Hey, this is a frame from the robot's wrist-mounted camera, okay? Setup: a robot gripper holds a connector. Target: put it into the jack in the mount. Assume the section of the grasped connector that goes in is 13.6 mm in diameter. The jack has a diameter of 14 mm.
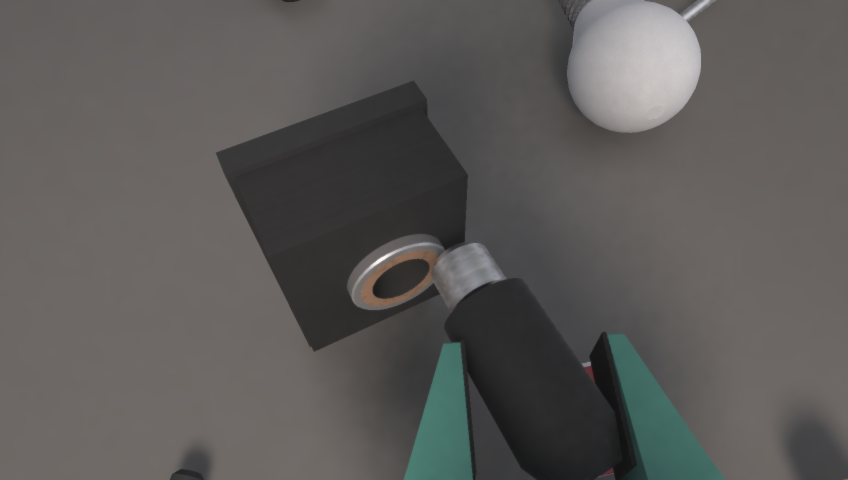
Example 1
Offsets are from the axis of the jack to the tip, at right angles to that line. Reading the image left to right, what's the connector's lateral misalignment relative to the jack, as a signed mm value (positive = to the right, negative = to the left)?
+12.6 mm
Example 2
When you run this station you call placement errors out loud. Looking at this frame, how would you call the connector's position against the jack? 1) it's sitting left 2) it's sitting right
2
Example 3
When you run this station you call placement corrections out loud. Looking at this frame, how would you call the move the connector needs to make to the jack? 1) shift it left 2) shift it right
1
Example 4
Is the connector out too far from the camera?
No
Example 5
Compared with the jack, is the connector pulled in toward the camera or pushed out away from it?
Pulled in
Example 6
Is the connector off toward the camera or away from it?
toward
